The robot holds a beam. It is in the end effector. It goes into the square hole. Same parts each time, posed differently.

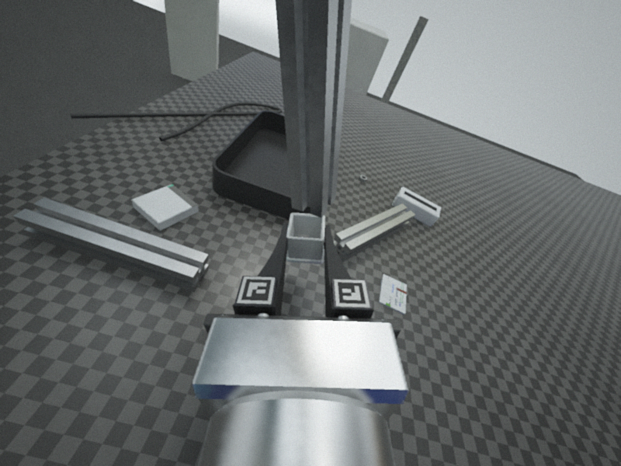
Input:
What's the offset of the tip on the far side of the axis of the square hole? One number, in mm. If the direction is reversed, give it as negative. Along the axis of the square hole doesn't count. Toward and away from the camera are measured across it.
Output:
-0.2
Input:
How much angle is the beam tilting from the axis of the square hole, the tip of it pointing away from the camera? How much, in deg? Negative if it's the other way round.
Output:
0
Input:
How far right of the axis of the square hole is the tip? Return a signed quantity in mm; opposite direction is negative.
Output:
4.3
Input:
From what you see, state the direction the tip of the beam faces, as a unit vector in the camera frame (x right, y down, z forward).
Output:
[0.01, 0.69, 0.72]

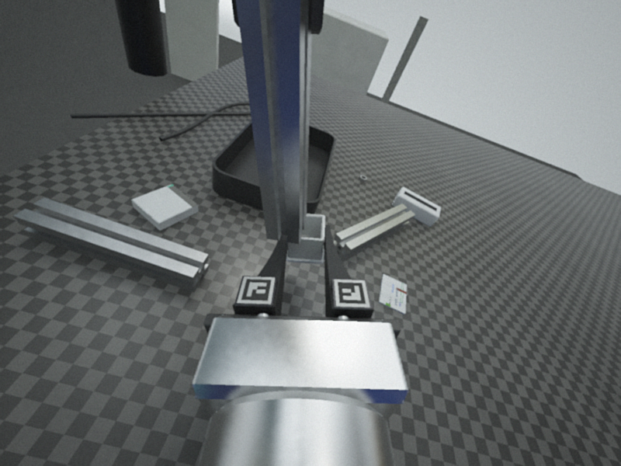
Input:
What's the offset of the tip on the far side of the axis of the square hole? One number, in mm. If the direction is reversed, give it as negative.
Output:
-10.5
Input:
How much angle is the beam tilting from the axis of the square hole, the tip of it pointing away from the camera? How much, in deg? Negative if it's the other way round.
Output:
-2
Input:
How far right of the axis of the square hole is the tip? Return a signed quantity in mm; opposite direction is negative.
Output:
-12.6
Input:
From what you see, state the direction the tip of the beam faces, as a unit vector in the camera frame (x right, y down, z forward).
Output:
[-0.03, 0.71, 0.70]

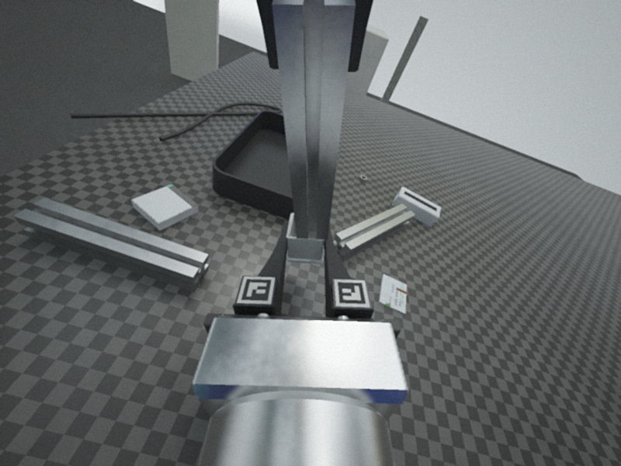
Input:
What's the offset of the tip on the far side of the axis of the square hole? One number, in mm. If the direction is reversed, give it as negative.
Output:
-2.4
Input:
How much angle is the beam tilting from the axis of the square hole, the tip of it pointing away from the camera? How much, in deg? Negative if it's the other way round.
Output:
13
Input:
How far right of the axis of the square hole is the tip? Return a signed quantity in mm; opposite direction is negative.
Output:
4.1
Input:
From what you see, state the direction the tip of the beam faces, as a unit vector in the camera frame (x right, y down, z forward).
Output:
[0.00, 0.51, 0.86]

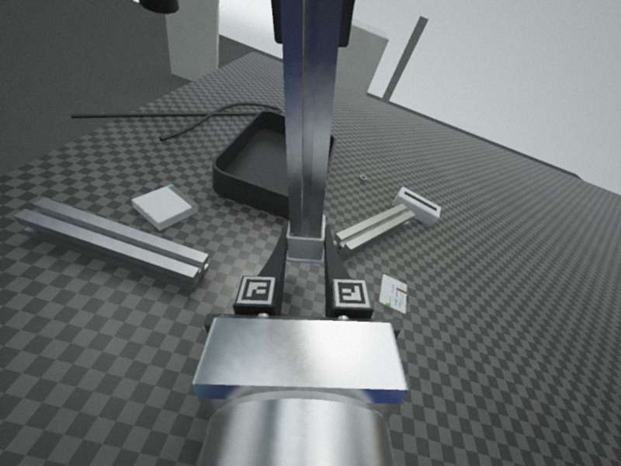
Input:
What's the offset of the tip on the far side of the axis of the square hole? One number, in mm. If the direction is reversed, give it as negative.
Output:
0.0
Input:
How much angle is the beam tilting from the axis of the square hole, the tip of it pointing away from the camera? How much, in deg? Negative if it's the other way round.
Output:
0
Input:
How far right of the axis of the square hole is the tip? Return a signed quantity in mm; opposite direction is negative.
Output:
0.0
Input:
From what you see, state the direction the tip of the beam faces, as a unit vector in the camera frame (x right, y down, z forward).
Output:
[-0.03, 0.69, 0.73]

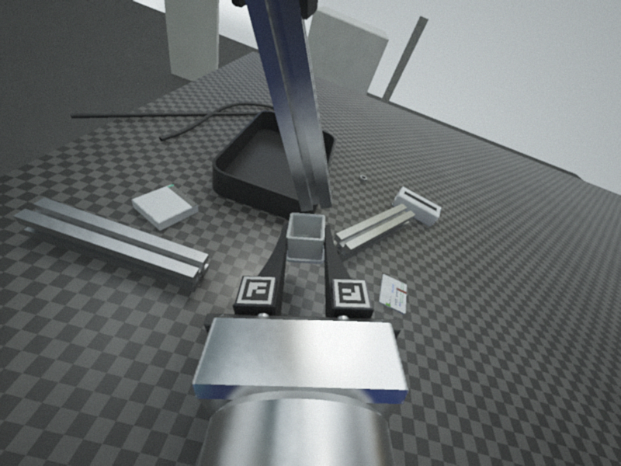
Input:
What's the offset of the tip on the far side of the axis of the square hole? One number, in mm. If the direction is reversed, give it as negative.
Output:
12.3
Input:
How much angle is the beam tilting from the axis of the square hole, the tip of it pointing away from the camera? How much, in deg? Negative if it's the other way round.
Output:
-4
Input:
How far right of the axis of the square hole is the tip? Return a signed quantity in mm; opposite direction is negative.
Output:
6.1
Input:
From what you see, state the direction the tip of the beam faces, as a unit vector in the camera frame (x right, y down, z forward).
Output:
[0.19, 0.73, 0.66]

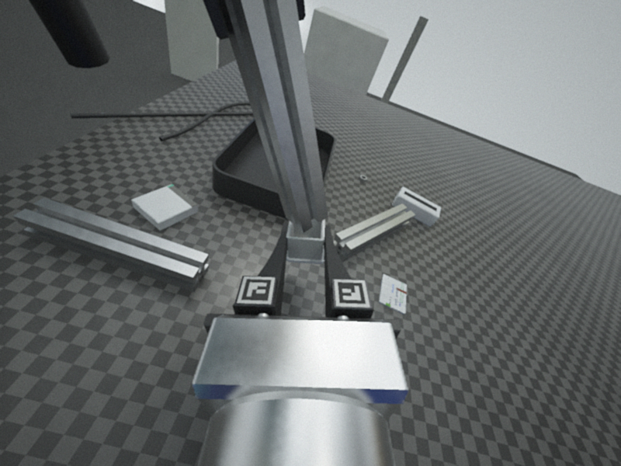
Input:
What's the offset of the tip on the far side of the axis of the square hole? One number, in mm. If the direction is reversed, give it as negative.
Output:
-0.2
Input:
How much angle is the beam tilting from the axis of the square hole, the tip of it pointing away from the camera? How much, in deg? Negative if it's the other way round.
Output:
0
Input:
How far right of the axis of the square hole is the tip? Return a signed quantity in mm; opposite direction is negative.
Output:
0.0
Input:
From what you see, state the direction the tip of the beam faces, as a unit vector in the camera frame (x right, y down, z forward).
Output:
[0.16, 0.68, 0.71]

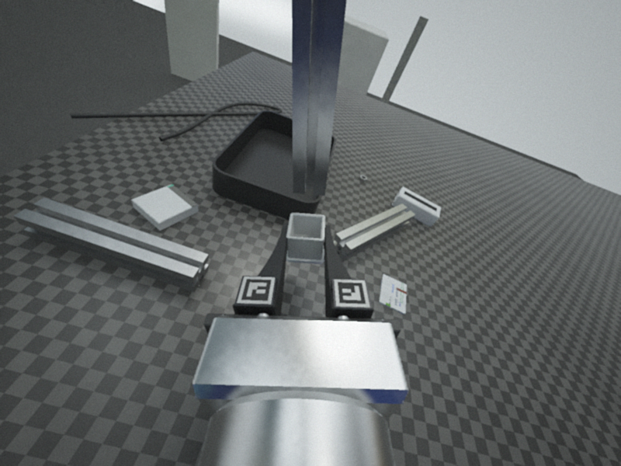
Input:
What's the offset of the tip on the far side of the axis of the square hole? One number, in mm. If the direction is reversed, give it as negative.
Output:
14.5
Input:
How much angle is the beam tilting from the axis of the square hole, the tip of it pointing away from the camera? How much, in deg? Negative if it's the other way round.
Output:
0
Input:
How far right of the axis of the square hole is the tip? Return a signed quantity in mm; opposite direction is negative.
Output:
1.4
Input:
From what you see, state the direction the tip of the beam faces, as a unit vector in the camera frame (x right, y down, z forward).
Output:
[-0.05, 0.69, 0.73]

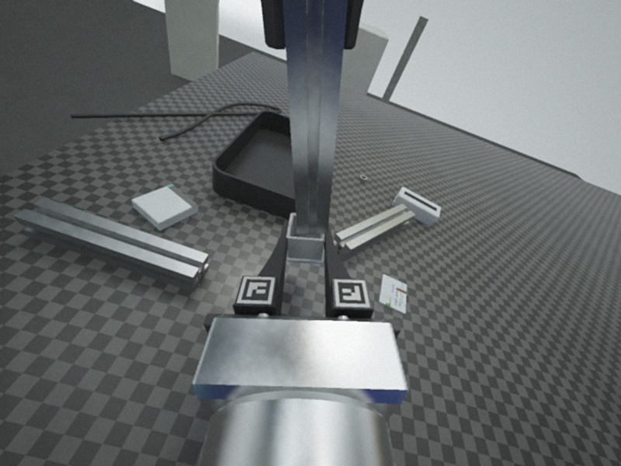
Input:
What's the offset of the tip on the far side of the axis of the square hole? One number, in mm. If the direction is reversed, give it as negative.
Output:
2.1
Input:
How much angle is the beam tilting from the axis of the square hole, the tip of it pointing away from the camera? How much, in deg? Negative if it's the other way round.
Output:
3
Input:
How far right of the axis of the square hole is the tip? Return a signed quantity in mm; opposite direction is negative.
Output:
3.9
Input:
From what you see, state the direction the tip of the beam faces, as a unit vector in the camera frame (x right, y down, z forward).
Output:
[0.00, 0.65, 0.76]
